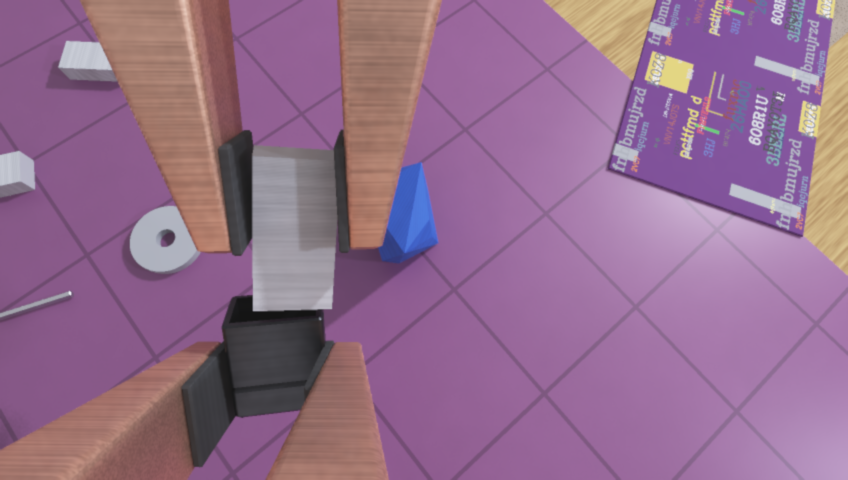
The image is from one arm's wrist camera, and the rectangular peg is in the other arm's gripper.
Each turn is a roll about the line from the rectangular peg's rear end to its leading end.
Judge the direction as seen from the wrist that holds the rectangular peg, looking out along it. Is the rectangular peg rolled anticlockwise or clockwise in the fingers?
Anticlockwise
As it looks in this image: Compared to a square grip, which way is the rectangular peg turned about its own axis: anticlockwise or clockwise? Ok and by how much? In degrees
Anticlockwise, 10 degrees
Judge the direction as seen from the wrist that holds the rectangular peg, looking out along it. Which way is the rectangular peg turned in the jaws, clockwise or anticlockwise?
Anticlockwise
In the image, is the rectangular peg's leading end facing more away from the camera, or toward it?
Away
